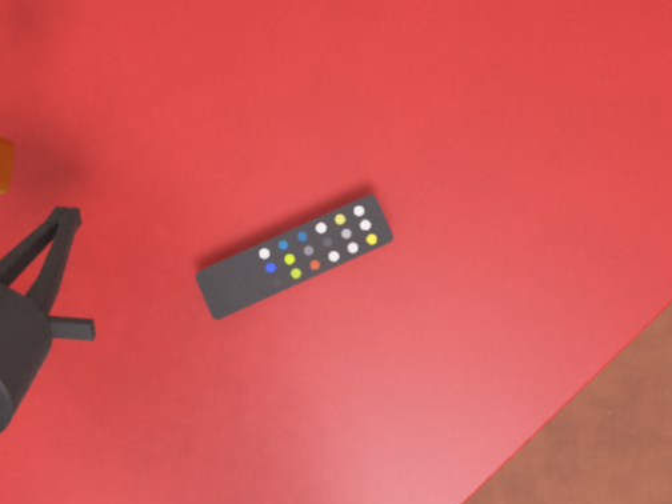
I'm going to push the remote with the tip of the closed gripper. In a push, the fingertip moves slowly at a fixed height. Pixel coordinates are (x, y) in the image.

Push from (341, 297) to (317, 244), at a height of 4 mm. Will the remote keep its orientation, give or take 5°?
No
